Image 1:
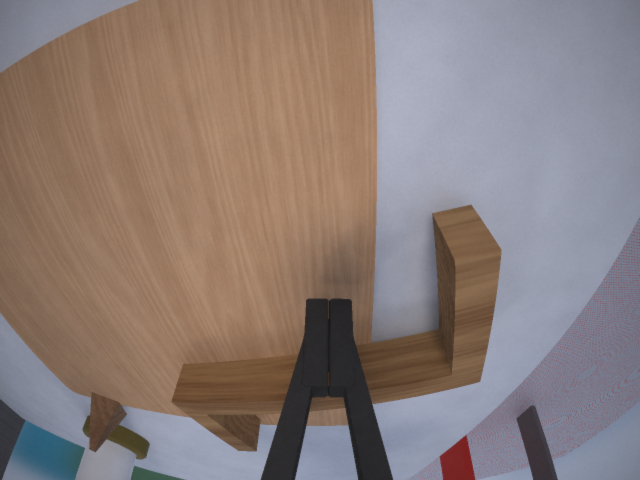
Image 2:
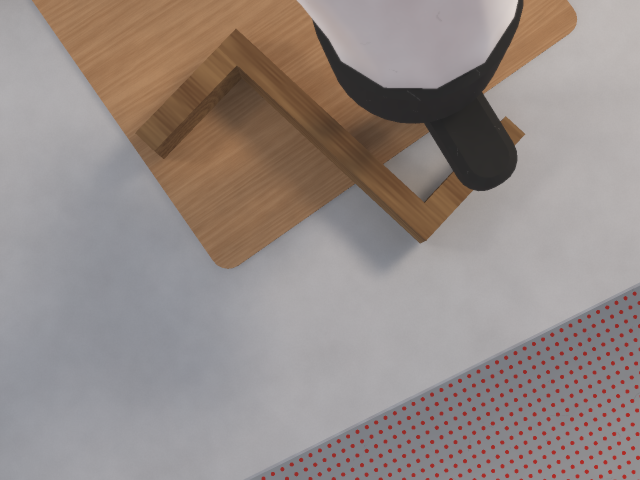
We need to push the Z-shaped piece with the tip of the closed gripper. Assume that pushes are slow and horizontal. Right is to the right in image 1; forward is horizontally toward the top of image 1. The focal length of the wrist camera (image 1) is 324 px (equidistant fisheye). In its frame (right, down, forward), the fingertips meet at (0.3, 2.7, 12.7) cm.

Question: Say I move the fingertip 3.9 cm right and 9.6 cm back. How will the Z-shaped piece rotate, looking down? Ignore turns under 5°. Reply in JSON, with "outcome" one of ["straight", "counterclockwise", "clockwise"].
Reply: {"outcome": "clockwise"}
